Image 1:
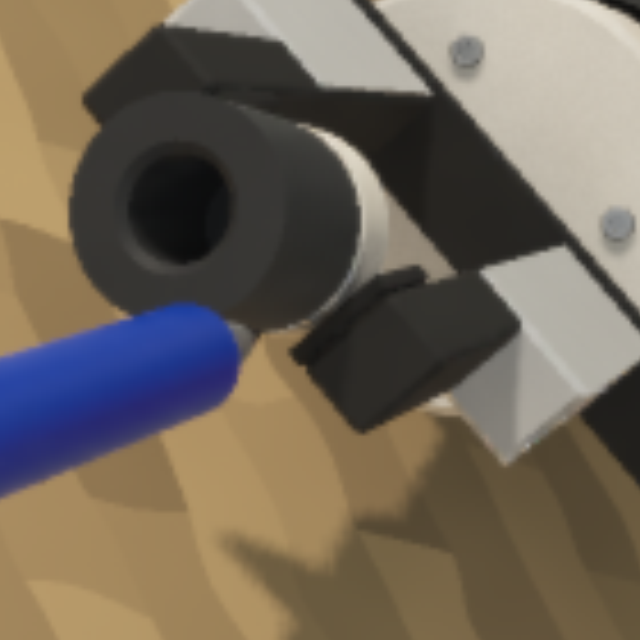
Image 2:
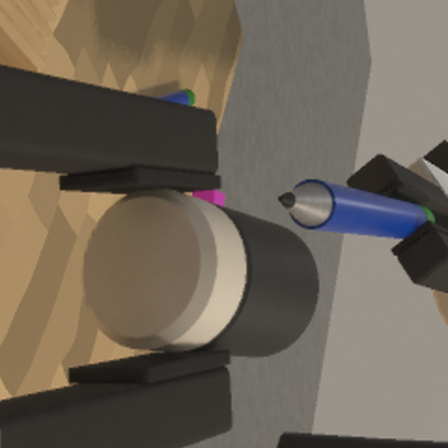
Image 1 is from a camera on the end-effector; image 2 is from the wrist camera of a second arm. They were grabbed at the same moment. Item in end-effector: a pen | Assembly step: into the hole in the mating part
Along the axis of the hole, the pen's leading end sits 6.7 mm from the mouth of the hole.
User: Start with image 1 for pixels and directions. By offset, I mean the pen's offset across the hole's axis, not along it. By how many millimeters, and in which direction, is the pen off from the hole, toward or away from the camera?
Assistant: 12.8 mm toward the camera

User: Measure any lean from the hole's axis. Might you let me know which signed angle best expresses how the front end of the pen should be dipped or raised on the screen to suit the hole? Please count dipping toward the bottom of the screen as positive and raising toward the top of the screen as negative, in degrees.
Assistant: +9°

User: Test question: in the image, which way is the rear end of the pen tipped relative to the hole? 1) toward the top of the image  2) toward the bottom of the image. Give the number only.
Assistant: 2
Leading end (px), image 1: (255, 335)
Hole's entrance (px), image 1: (175, 207)
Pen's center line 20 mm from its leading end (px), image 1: (170, 365)
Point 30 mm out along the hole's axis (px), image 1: (38, 179)
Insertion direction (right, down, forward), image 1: [0.42, 0.03, 0.91]
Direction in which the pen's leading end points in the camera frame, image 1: [0.43, -0.13, 0.90]
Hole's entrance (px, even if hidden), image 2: (258, 289)
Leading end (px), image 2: (280, 198)
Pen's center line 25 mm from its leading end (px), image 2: (326, 206)
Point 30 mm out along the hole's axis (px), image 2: (333, 303)
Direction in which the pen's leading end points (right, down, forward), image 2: [-0.30, -0.05, -0.95]
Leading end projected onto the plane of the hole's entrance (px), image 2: (261, 191)
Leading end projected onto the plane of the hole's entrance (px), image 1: (281, 337)
